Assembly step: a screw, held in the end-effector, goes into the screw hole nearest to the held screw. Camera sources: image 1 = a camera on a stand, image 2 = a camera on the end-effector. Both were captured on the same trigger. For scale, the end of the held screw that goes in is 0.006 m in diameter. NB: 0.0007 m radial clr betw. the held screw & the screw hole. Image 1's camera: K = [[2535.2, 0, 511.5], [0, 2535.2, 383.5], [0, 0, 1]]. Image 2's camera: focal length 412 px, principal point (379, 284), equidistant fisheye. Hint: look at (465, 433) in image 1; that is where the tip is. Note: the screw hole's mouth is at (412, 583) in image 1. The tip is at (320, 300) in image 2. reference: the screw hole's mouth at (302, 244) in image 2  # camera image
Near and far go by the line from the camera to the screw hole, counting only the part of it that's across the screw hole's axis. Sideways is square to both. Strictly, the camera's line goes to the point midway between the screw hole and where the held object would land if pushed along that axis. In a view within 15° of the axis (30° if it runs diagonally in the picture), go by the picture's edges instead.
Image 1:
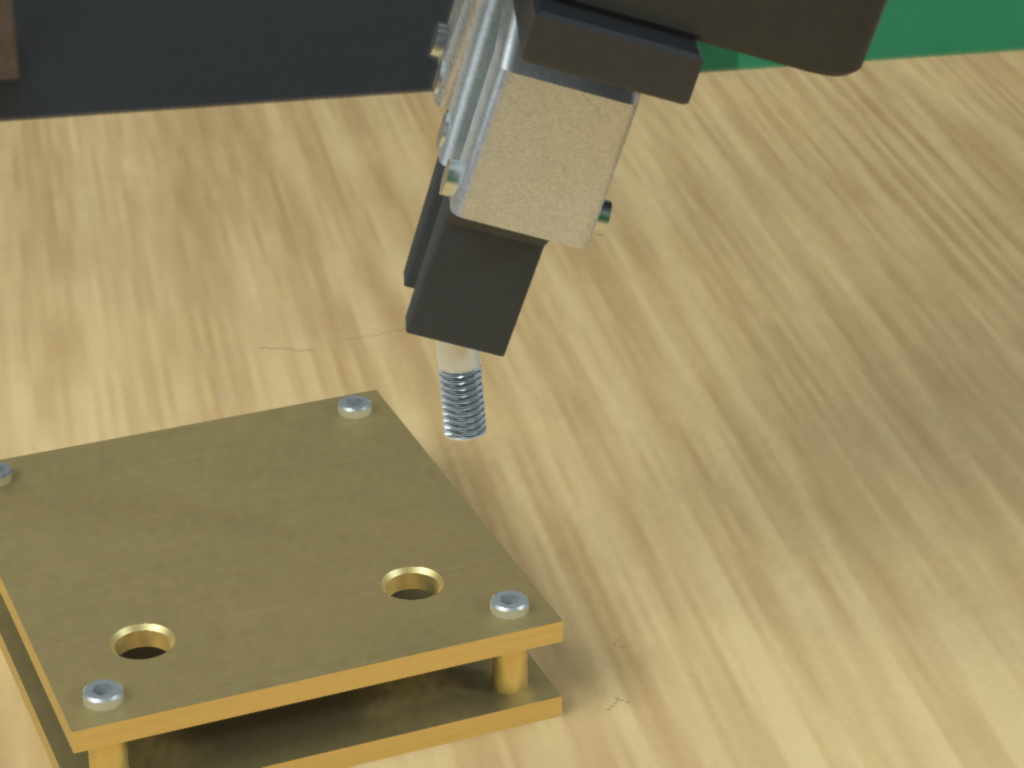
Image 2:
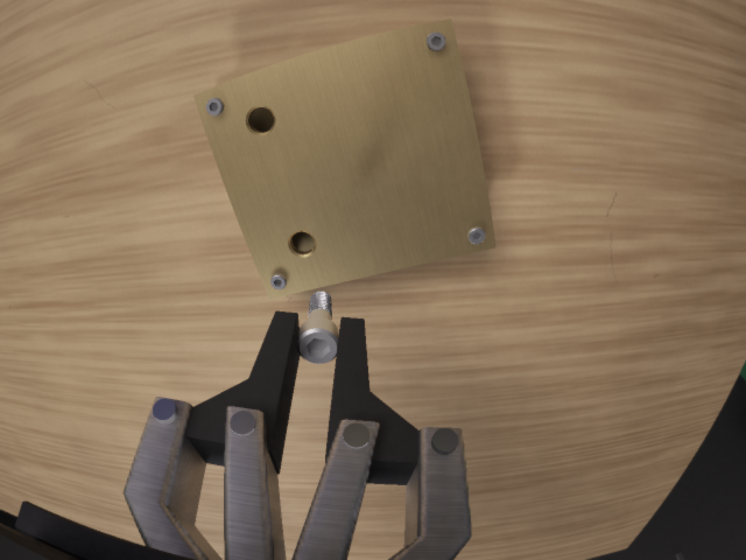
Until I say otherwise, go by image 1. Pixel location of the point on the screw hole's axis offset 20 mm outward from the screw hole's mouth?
(410, 455)
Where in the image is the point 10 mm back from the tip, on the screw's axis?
(459, 365)
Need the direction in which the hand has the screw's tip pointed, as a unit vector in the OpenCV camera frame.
[0.07, 0.93, 0.37]
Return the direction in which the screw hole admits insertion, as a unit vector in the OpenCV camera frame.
[0.00, 0.89, 0.46]
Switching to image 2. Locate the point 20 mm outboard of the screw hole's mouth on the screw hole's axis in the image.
(288, 274)
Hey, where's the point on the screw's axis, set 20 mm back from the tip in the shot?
(318, 341)
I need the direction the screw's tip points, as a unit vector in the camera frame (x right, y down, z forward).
[-0.10, -0.41, 0.91]
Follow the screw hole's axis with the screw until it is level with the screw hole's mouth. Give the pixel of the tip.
(328, 269)
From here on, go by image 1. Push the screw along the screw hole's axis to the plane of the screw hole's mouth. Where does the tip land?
(466, 550)
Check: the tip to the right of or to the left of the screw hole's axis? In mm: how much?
right, 7 mm
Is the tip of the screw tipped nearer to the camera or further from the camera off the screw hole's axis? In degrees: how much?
nearer, 5.5°
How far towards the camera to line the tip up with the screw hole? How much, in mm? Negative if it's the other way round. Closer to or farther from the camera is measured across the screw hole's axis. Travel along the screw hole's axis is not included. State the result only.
9
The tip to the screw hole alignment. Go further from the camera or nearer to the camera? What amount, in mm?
nearer, 9 mm
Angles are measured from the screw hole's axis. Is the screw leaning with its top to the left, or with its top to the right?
Top to the left
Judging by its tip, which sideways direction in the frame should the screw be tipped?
Left
